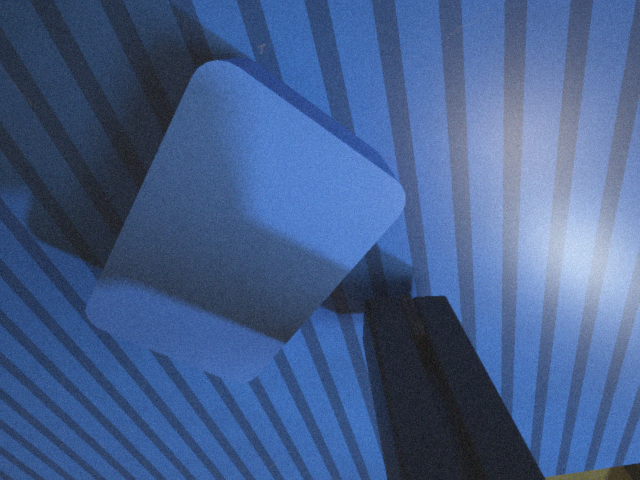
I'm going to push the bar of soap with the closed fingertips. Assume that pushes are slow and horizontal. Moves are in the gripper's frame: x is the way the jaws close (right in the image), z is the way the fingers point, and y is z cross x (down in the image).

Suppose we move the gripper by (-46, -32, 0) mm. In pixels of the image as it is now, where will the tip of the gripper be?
(259, 242)

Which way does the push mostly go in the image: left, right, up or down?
left

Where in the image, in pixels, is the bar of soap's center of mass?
(240, 240)

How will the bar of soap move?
It slides along with almost no turn.

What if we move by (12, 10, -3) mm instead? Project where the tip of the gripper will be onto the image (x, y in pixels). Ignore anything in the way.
(433, 342)
